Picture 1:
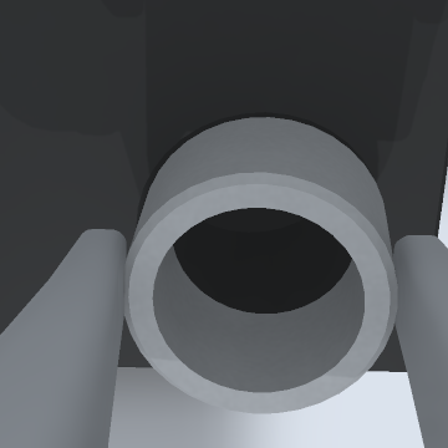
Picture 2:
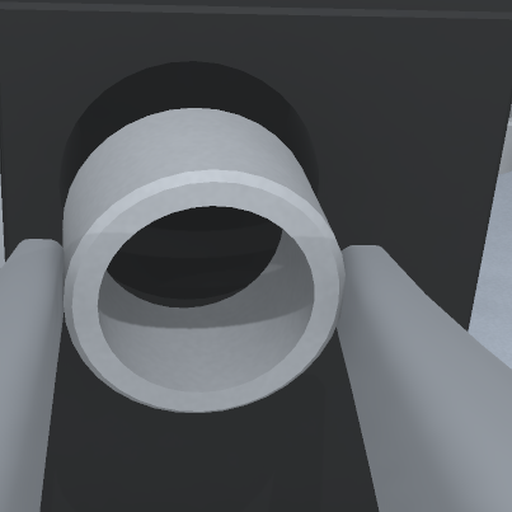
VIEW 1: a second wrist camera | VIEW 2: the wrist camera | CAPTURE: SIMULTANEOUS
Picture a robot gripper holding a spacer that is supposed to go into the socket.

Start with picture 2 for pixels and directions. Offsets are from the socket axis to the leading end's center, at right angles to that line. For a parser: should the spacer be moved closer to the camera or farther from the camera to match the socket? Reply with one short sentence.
It should be moved closer to the camera.

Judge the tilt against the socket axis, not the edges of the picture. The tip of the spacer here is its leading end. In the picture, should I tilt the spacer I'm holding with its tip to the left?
No

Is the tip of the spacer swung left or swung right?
It's swung left.

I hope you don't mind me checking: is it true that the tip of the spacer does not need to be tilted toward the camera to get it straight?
Yes

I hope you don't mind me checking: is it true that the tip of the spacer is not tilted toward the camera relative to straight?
No

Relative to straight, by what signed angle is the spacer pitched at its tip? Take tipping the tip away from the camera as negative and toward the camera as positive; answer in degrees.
+1.6°
